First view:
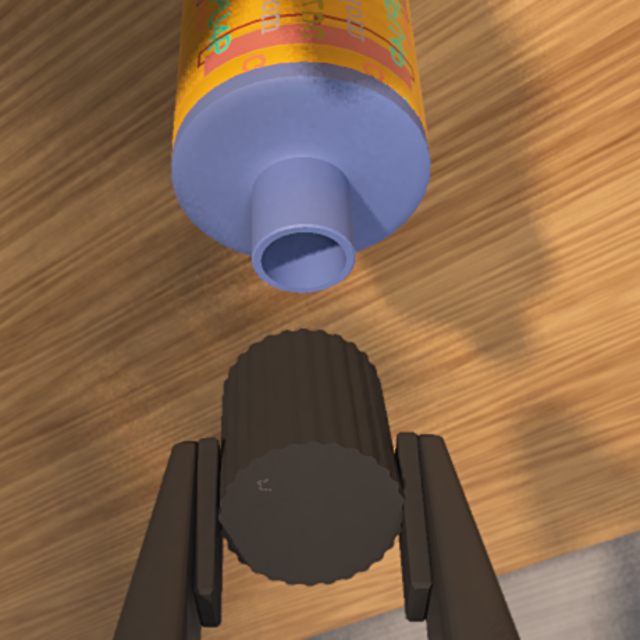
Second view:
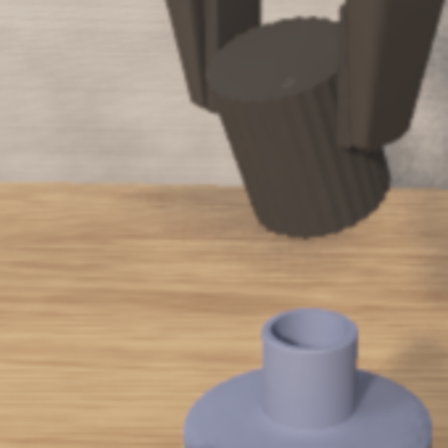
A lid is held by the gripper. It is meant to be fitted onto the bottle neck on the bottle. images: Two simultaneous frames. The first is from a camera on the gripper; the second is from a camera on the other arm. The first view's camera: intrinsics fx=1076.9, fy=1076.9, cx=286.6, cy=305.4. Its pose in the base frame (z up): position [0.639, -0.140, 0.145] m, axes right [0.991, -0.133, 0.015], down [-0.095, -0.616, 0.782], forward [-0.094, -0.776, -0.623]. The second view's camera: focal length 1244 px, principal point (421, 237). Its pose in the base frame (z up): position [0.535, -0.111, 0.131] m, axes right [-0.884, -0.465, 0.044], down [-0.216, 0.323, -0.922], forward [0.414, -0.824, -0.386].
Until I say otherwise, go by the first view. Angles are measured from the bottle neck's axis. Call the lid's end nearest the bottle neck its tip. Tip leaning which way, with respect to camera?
Away from the camera.
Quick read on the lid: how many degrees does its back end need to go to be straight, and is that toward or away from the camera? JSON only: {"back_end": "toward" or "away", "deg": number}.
{"back_end": "away", "deg": 21.8}
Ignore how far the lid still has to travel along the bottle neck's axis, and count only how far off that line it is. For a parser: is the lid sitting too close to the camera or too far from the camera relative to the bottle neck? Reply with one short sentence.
It is too far from the camera.
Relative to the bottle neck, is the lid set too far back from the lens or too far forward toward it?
Too far back from the lens, 1.6 mm.
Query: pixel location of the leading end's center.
(302, 396)
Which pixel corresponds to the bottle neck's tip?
(303, 261)
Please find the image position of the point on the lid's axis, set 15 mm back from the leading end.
(307, 467)
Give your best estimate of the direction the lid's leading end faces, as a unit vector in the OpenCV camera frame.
[-0.03, -0.49, 0.87]
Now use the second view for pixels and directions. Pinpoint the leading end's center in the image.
(322, 192)
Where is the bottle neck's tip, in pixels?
(310, 328)
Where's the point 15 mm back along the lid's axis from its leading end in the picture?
(296, 110)
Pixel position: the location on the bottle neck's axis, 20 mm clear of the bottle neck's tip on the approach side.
(311, 208)
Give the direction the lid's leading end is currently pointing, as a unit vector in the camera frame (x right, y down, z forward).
[0.19, 0.75, 0.63]
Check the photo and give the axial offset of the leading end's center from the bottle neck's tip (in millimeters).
22.3
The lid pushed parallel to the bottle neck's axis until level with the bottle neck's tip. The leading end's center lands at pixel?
(320, 326)
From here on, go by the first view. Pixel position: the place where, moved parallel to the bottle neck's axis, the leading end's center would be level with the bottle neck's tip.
(298, 268)
